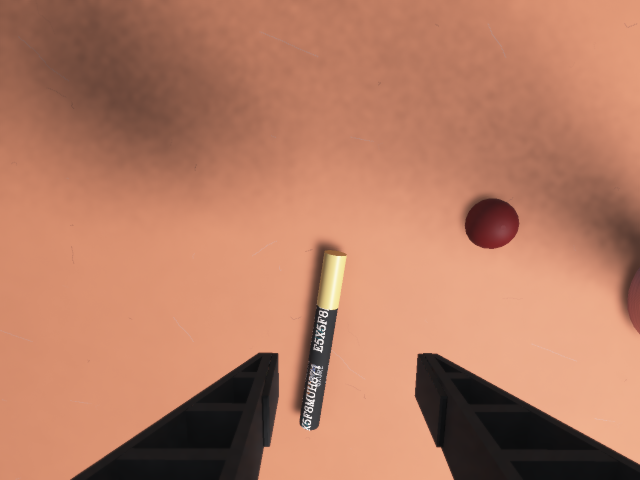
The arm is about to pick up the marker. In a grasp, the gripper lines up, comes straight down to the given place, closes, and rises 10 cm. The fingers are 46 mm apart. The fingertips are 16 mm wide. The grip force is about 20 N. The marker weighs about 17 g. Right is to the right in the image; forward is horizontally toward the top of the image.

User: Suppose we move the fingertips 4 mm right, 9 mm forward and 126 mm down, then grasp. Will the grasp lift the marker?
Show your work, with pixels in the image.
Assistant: Open fingertips: [304, 257] and [371, 257]
Their height above the table: 19 mm
Way in: clear.
Between the pads: nothing. They close 2 mm short of it.
Answer: No
